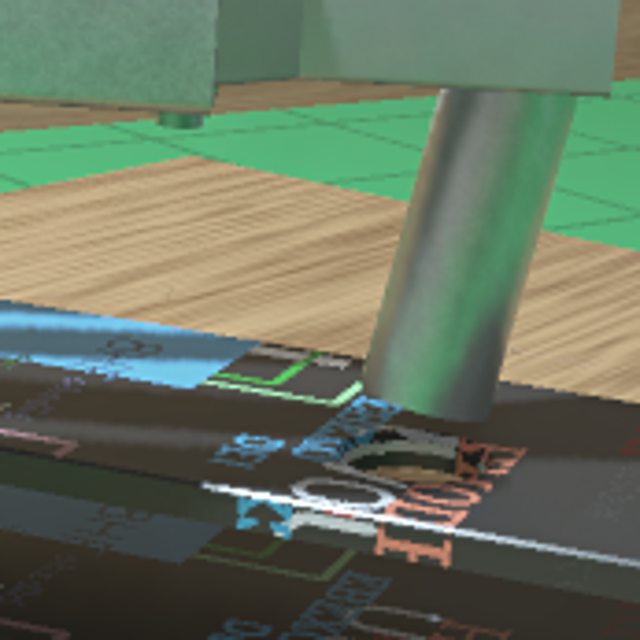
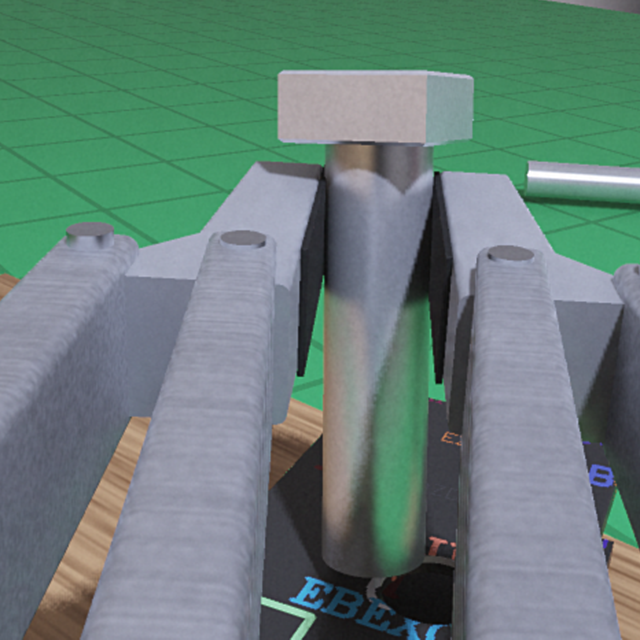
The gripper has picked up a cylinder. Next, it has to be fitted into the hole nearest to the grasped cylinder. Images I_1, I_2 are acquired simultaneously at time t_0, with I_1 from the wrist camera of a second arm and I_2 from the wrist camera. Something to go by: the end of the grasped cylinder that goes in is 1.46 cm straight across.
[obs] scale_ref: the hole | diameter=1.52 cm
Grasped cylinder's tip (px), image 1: (423, 397)
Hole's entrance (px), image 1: (415, 455)
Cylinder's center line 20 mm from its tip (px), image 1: (472, 224)
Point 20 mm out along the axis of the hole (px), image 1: (429, 273)
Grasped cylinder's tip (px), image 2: (373, 553)
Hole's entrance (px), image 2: (433, 583)
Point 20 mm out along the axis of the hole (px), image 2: (444, 461)
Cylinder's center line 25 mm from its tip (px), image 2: (375, 382)
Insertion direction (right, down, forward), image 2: [-0.05, 0.95, 0.32]
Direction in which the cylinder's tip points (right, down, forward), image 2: [-0.01, 0.99, 0.13]
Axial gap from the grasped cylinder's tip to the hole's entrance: 4 mm
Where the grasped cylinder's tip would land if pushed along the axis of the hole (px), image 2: (372, 575)
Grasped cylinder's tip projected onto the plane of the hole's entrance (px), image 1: (421, 429)

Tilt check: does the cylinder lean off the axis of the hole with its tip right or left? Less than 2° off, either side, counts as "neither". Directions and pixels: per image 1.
Left

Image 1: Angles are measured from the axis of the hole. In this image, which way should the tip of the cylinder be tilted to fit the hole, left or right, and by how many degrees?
Right, 11.0 degrees

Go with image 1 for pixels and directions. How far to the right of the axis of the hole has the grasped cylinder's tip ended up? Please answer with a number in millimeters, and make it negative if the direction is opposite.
0

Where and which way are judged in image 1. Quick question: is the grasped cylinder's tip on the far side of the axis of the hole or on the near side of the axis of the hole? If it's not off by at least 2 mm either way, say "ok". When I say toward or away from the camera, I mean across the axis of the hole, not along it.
Far side

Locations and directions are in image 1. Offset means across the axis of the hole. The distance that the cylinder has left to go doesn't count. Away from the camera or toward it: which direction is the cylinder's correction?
Toward the camera.

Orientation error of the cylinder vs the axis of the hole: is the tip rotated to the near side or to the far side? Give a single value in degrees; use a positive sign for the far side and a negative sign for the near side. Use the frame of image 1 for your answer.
-3.3

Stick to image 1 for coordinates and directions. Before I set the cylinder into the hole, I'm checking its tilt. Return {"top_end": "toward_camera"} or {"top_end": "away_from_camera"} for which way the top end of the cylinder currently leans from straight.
{"top_end": "away_from_camera"}
